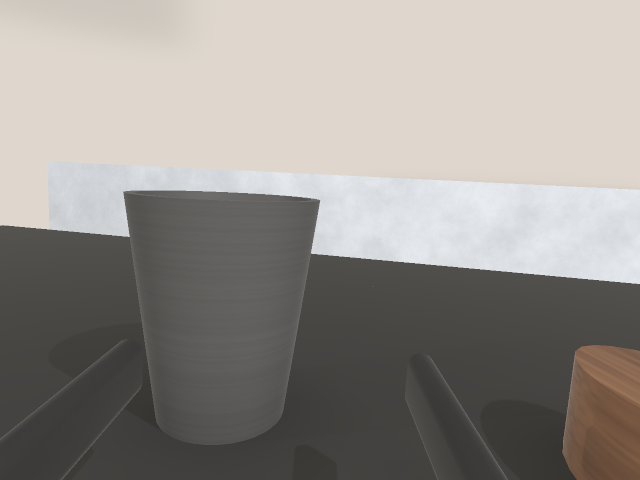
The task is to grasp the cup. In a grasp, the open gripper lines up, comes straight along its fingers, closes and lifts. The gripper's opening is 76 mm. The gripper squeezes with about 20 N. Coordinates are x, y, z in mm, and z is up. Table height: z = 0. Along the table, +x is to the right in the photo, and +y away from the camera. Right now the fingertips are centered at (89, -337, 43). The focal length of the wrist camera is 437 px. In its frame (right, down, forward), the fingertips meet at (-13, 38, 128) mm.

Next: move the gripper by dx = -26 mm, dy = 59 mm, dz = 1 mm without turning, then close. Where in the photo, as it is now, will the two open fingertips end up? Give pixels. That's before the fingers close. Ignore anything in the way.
(138, 301) and (317, 310)

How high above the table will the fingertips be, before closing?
44 mm

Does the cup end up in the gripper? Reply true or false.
true

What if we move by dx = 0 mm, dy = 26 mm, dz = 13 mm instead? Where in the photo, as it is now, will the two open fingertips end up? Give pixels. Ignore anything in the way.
(174, 298) and (393, 308)

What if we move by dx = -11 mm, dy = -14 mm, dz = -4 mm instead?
(79, 400) and (371, 414)

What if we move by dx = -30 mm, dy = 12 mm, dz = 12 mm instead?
(64, 307) and (305, 319)

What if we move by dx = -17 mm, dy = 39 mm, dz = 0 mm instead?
(141, 319) and (341, 329)

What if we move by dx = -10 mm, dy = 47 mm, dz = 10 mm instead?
(167, 289) and (359, 299)

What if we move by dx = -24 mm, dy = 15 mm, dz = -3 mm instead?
(90, 351) and (323, 362)

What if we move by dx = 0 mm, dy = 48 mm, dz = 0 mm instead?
(192, 314) and (381, 323)
